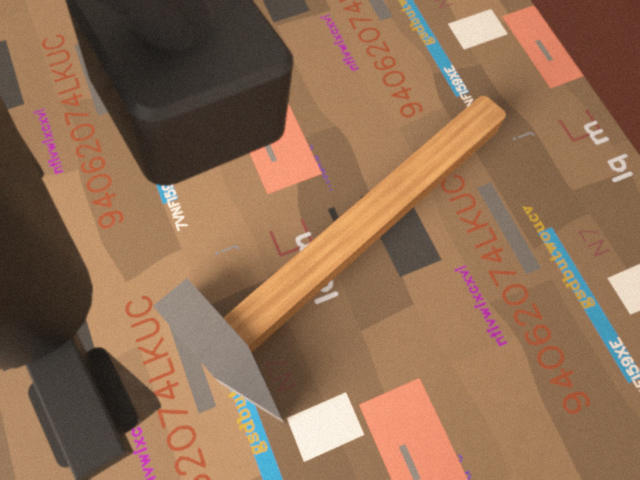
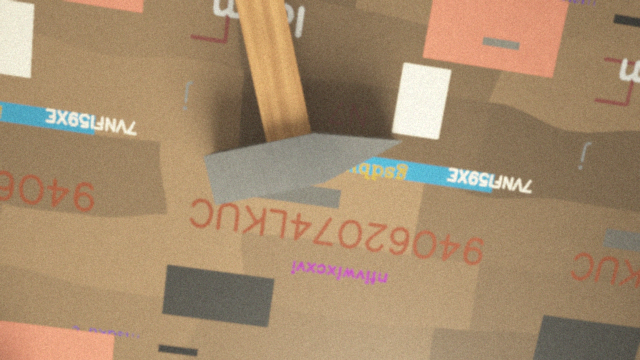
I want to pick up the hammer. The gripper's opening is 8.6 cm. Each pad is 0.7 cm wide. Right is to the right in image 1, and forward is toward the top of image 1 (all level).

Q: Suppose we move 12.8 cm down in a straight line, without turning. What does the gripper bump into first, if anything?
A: Nothing
